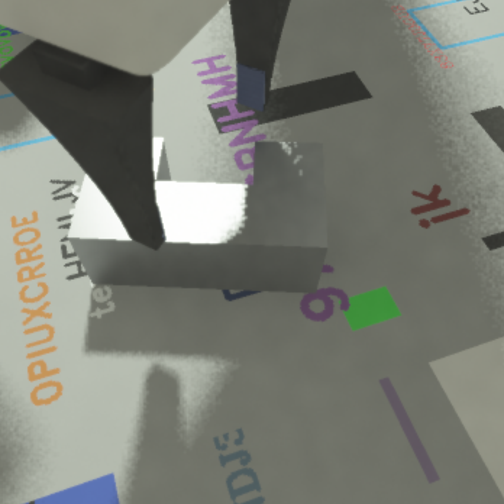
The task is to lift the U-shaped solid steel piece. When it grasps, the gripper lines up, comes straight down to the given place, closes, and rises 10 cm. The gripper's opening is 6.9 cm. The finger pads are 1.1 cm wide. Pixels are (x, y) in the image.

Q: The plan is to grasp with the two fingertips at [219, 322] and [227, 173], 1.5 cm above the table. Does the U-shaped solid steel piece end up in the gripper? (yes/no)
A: yes
